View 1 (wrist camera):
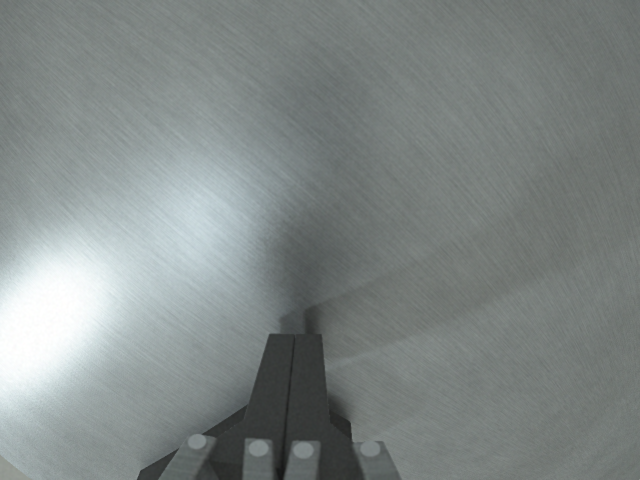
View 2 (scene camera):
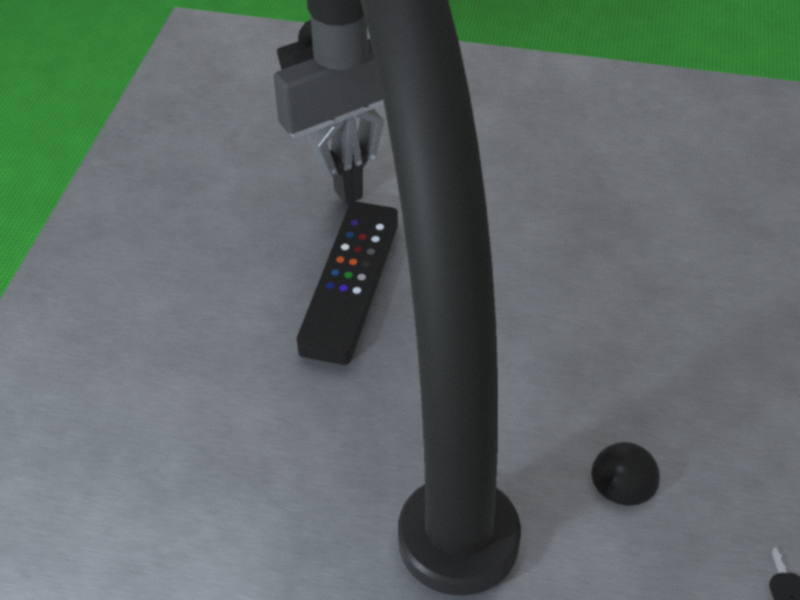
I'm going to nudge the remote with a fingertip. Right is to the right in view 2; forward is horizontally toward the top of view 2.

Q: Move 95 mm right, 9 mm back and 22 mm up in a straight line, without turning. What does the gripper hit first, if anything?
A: Nothing
